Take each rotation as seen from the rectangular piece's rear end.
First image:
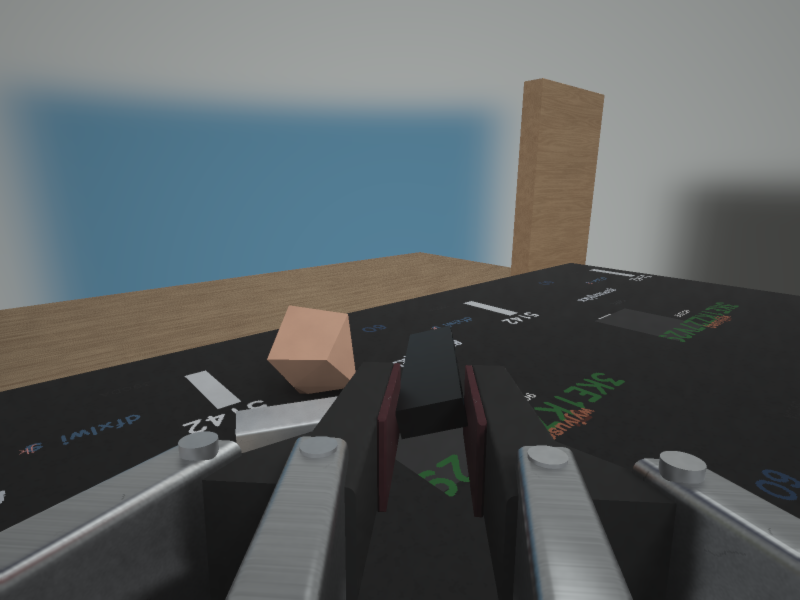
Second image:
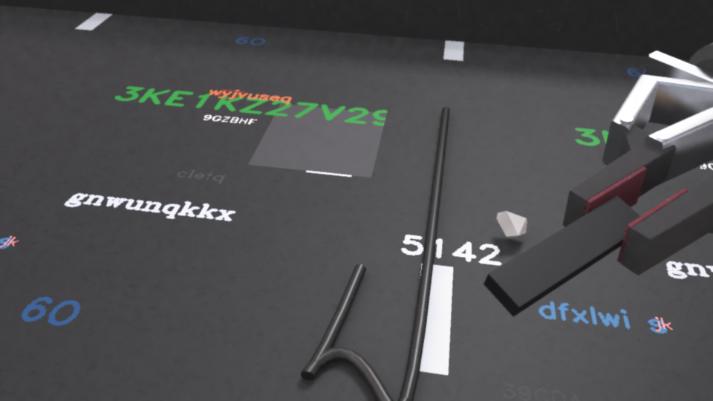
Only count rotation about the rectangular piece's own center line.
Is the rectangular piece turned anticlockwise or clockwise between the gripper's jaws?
Anticlockwise
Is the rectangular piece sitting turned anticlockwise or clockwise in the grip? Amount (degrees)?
Anticlockwise, 14°
